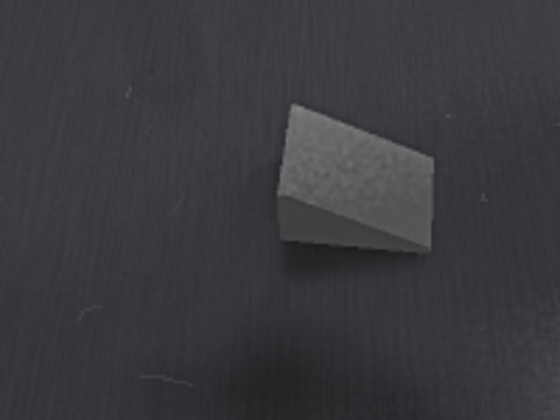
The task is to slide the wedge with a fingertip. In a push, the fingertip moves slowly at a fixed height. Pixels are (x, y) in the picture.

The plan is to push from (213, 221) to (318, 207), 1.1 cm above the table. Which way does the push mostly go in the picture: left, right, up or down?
right

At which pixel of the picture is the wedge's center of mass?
(340, 183)

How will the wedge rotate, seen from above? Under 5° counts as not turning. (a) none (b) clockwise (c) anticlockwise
c
